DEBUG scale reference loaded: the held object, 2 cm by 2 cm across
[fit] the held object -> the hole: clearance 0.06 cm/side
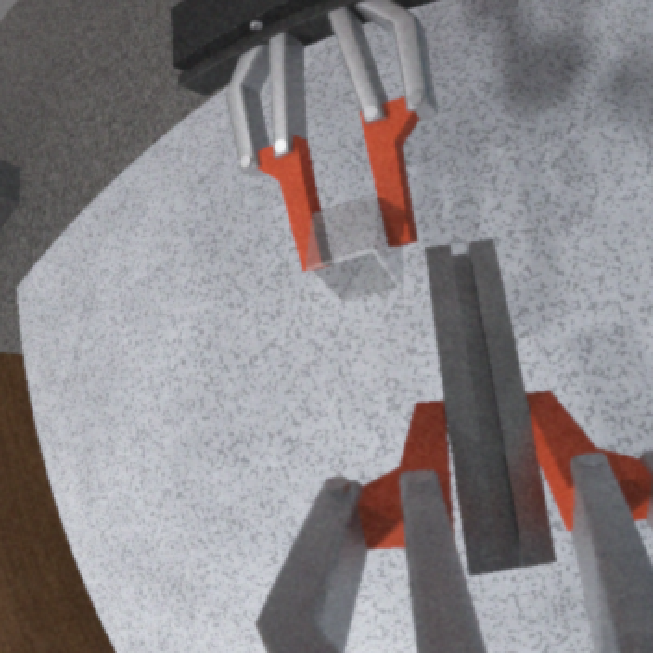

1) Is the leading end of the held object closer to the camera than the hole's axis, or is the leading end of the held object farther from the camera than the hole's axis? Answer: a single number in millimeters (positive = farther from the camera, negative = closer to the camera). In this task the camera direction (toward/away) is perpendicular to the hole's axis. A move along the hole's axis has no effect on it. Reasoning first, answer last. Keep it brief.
Tip at [459, 263], hole at [356, 278]
Gap along the axis ≈ 3.3 mm
Pushed straight in, it lands at [458, 254]
Its miss has a component of 19.9 px closer to the camera
Scale that way ≈ 1.85 px/mm
Offset = 19.9 / 1.85 = 10.8 mm
Answer: -10.8
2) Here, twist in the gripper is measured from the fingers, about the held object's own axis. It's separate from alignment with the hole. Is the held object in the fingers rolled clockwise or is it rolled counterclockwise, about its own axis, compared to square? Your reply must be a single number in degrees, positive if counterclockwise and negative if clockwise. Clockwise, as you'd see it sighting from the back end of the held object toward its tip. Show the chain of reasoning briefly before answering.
Across its tip, its midline runs from [427, 266] to [492, 259]
Square in the fingers, that would run from [427, 266] to [492, 259]
So it's rolled about 0°
Answer: 0
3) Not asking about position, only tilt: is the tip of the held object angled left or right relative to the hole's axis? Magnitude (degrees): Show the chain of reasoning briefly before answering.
Tip at [459, 263]
50 mm back along its center line: [485, 419]
If it were straight, that would be at [475, 420]
The difference has a component of 9.4 px right
At about 3.8 px/mm, that's 9.4 / 3.8 = 2.5 mm
Its back end leans asin(2.5 / 50) = 3° that way, so its tip points left
Answer: Left, 3 deg
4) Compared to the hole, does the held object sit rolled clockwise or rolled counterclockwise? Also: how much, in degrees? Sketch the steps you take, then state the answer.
Across its tip, its midline runs from [427, 266] to [492, 259]
Matched to the hole, that would run from [428, 271] to [491, 254]
So it's rolled about 15° clockwise
Answer: Clockwise, 15 deg
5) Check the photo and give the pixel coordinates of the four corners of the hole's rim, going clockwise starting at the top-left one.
[312, 270], [372, 252], [398, 287], [342, 301]
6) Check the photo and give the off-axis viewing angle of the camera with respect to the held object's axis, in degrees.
54 deg
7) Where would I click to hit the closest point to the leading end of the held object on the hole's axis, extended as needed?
[355, 287]
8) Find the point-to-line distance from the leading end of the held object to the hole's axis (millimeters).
34.4 mm
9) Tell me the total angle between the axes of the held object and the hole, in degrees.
3 deg
